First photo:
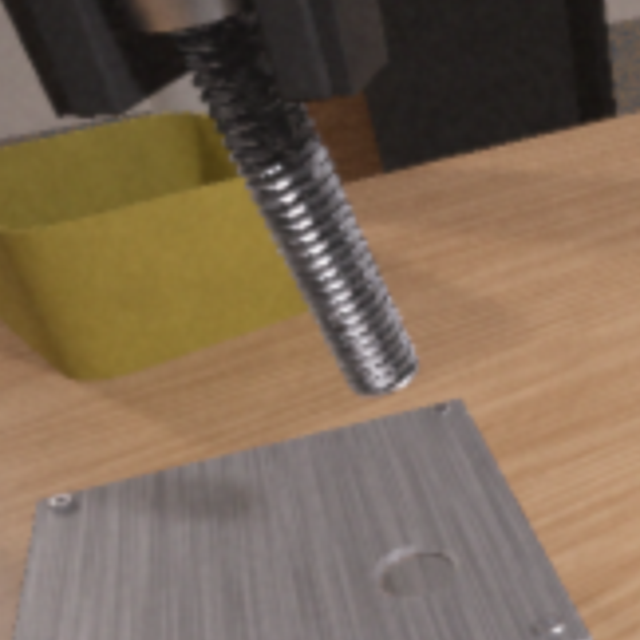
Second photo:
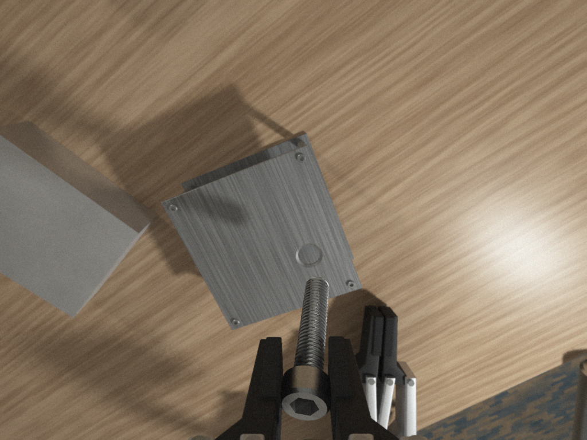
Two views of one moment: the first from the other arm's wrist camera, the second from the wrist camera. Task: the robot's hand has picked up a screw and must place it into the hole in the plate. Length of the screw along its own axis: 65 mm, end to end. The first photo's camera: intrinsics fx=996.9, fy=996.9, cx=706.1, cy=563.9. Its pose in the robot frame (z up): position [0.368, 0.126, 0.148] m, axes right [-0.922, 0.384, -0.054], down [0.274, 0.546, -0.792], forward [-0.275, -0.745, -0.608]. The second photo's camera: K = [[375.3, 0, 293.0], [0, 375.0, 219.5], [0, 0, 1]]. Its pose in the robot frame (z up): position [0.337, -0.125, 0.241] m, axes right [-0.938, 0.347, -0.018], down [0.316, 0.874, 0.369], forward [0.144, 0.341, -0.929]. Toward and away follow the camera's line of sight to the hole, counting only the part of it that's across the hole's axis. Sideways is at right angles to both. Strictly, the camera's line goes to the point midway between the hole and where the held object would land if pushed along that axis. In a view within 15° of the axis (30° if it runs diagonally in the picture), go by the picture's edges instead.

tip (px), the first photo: (385, 376)
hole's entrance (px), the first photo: (415, 569)
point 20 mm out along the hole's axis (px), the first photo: (387, 475)
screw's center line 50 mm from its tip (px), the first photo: (228, 47)
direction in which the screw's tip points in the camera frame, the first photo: [0.15, 0.67, 0.72]
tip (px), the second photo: (317, 285)
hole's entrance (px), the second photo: (309, 255)
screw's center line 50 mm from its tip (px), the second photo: (308, 369)
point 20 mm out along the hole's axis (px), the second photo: (309, 272)
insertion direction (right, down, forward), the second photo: [0.02, -0.37, 0.93]
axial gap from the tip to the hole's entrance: 37.0 mm
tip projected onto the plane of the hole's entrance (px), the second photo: (314, 252)
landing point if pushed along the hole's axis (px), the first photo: (436, 560)
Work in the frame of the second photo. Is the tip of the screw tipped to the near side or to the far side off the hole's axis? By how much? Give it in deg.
near side, 9 deg
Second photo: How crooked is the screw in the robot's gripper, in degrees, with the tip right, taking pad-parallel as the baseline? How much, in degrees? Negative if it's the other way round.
6
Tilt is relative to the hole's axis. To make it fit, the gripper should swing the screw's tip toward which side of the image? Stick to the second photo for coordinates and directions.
Left
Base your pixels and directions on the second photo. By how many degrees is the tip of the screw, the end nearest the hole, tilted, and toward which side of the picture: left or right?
7° to the right
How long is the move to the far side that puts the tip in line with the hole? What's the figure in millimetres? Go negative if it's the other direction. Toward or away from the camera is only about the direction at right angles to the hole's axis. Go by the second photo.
2.1
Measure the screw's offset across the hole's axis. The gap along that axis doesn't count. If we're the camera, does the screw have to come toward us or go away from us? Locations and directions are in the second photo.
away from us
